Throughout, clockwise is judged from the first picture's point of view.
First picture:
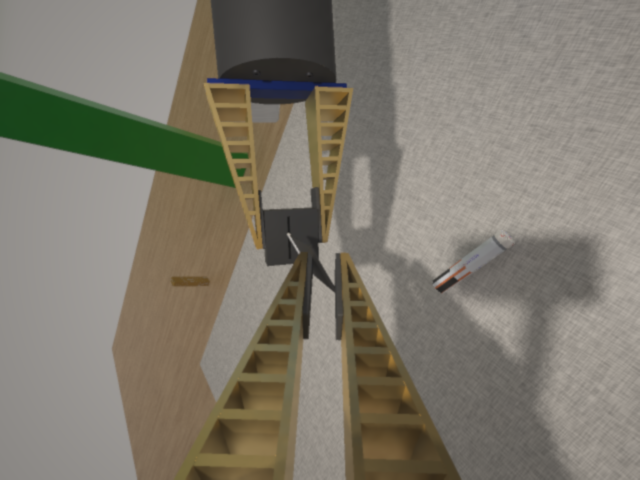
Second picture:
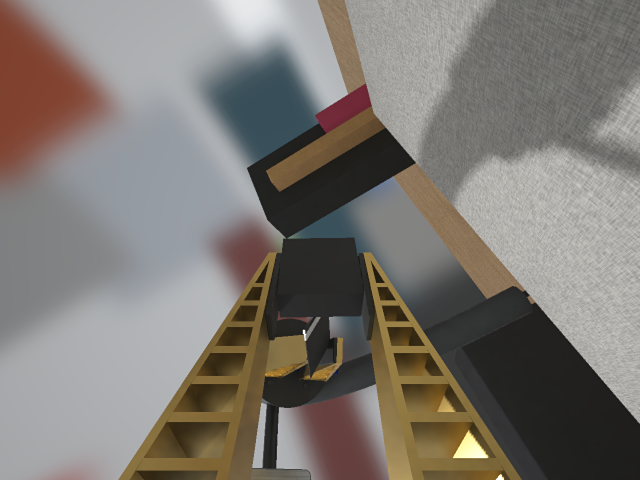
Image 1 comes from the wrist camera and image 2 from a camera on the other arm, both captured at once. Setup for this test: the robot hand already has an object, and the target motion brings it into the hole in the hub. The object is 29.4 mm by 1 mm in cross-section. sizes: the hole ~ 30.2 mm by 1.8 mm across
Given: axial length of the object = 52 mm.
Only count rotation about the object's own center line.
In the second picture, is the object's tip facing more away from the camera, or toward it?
toward
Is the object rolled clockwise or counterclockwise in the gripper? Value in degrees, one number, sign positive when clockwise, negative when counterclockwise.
-31
